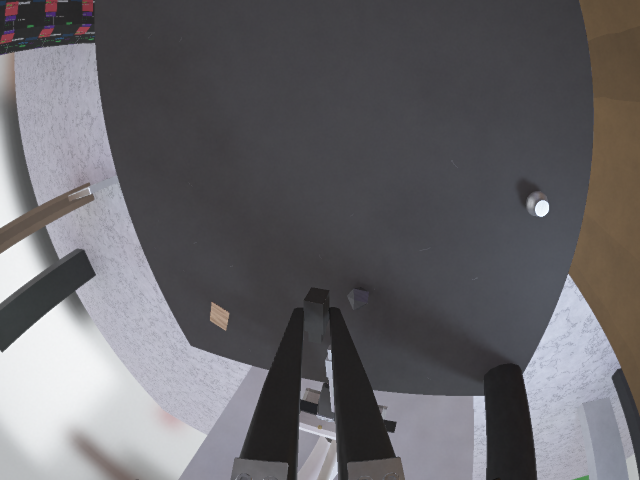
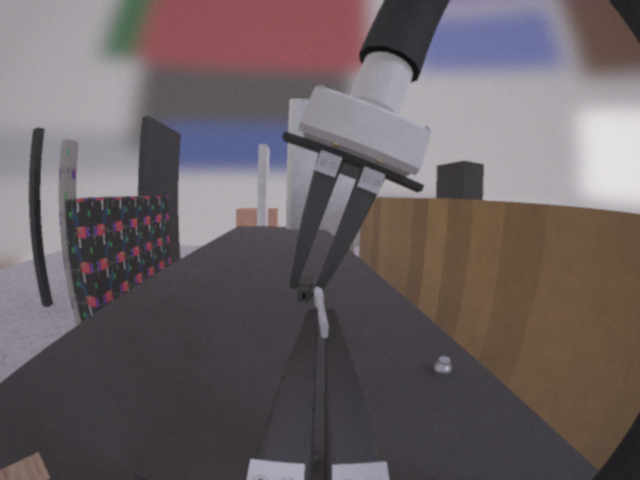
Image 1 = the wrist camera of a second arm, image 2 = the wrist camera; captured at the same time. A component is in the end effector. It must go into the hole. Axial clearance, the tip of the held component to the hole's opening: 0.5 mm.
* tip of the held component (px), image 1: (330, 347)
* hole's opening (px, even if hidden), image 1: (317, 337)
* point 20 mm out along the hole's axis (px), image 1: (317, 358)
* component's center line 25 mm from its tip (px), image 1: (332, 372)
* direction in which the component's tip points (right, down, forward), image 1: [-0.07, -0.92, -0.40]
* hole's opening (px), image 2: (303, 295)
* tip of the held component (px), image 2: (317, 289)
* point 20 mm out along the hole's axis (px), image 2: (301, 304)
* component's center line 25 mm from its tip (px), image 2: (319, 300)
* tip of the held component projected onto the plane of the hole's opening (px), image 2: (317, 289)
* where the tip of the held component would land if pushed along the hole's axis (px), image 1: (330, 346)

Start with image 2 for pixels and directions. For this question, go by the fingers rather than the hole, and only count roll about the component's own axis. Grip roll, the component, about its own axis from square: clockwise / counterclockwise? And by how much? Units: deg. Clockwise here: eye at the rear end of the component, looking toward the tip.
Hard to tell from this view: somewhere between 18° clockwise and 21° counterclockwise. A closer look or another angle would help.

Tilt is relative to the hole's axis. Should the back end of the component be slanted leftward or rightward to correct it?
It should be slanted leftward.

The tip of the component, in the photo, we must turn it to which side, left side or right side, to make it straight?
right

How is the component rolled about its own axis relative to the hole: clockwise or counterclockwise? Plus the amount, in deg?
Can't tell exactly from this view: probably between 10° clockwise and 29° counterclockwise. I'd look again from closer, or from another side.

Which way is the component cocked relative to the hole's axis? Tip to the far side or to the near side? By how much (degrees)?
1° to the far side

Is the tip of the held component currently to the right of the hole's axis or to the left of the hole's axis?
right

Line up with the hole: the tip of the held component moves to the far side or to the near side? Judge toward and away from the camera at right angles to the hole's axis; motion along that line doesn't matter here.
far side

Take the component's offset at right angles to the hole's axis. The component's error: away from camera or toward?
Toward the camera.

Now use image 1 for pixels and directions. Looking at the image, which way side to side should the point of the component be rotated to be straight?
Right

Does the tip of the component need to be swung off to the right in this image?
Yes.

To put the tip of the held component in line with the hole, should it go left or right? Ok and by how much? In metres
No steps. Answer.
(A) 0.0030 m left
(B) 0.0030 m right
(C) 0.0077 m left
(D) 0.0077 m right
C

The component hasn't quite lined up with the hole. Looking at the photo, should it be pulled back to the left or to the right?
It should be pulled back to the left.
